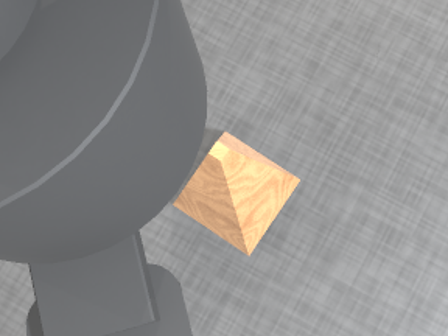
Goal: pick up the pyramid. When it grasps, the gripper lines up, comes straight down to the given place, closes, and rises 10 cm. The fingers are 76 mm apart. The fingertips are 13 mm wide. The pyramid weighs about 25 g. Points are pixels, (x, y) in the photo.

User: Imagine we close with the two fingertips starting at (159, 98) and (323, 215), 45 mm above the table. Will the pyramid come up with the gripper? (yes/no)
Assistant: yes
